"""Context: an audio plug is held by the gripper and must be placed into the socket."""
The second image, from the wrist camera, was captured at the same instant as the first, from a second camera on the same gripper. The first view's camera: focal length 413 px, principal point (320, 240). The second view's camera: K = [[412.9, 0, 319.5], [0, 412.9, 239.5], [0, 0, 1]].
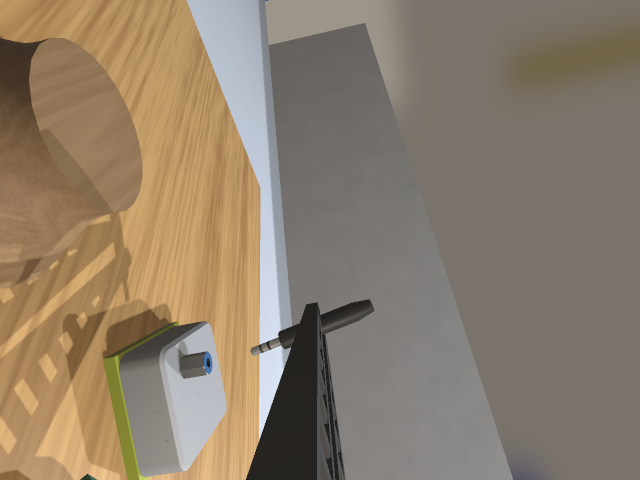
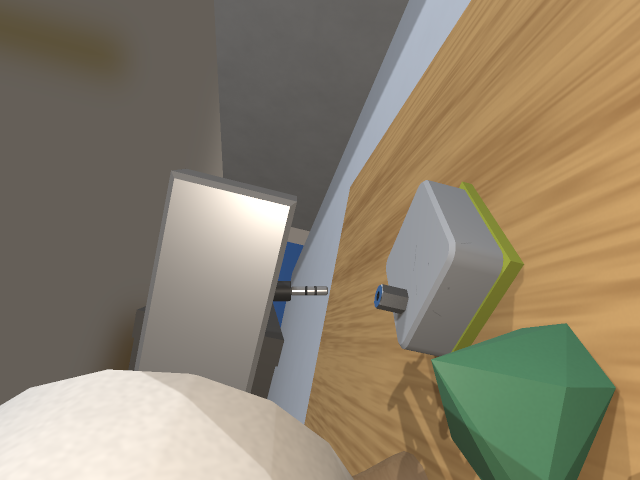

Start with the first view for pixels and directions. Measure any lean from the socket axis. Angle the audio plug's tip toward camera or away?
toward

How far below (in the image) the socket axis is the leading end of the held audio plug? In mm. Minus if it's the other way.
-1.2

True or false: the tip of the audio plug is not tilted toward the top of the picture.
True

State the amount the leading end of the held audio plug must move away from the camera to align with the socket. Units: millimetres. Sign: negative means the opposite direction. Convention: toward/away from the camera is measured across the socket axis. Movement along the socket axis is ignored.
2.0

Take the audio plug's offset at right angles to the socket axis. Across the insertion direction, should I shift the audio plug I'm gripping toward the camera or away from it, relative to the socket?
I should shift it away from the camera.
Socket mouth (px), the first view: (208, 362)
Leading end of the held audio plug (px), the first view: (252, 352)
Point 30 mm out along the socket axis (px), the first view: (278, 350)
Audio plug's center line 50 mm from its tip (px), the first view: (365, 307)
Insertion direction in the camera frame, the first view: [-0.98, 0.19, 0.08]
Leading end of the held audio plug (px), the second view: (327, 290)
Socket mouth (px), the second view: (378, 296)
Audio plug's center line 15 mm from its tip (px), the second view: (288, 291)
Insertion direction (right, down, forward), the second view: [0.97, 0.23, 0.11]
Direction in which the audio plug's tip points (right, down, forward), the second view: [1.00, 0.00, 0.06]
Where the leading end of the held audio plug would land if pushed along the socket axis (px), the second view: (377, 301)
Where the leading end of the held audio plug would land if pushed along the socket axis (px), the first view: (206, 360)

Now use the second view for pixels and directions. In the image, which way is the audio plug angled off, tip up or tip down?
Tip up

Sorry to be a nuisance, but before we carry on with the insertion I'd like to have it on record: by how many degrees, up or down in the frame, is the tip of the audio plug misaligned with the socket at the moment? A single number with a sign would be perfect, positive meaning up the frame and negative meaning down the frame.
+12.9°
